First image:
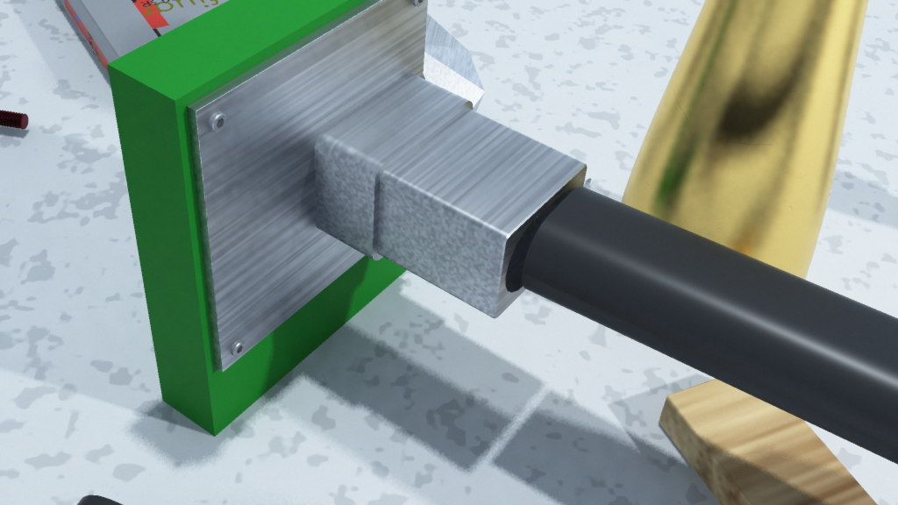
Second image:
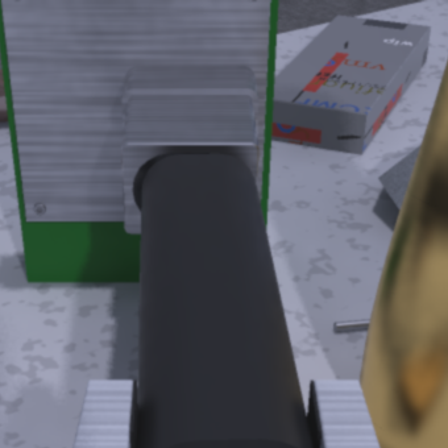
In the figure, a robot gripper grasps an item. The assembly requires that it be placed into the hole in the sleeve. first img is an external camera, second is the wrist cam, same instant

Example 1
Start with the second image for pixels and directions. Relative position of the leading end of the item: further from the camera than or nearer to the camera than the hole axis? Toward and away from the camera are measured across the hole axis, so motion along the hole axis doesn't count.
Nearer
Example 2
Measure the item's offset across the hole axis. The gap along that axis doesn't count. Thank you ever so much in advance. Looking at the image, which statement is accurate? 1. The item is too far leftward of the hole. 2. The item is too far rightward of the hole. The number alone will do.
2
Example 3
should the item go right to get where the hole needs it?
no
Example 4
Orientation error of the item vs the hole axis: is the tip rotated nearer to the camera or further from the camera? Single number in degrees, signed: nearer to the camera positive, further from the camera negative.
-2
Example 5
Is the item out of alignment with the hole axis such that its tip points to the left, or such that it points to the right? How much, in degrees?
2° left
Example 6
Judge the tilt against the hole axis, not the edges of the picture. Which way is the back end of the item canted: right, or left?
It's canted right.
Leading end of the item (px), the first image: (555, 237)
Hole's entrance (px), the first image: (541, 241)
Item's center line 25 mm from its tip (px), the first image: (641, 276)
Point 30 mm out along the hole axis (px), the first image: (643, 293)
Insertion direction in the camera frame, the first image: [-0.81, -0.44, 0.39]
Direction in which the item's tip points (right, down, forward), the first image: [-0.83, -0.39, 0.40]
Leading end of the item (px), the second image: (199, 191)
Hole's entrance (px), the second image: (190, 190)
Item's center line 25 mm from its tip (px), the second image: (202, 229)
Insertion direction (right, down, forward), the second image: [0.00, -0.61, 0.79]
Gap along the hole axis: 2 mm
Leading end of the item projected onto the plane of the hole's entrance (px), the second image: (199, 188)
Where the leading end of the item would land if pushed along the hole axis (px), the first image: (547, 233)
